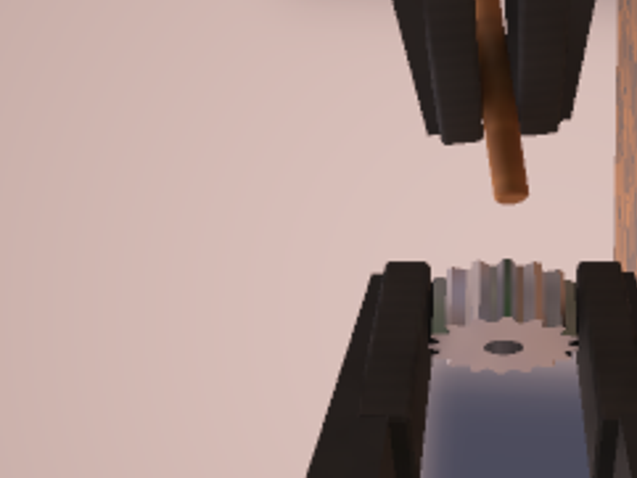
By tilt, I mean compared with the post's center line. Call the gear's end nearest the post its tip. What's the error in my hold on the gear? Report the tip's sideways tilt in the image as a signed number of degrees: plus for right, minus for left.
7°
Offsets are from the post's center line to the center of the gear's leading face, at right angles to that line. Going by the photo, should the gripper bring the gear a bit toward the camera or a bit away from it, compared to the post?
A bit toward the camera, 5.5 mm.
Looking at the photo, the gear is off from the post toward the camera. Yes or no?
No
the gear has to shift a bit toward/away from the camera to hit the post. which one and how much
toward, 5.5 mm
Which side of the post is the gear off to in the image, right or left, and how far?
Left, 3.1 mm
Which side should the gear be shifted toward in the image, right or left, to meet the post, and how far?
Right, 3.1 mm
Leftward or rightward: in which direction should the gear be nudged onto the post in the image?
Rightward
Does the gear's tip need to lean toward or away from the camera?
It needs to lean toward the camera.
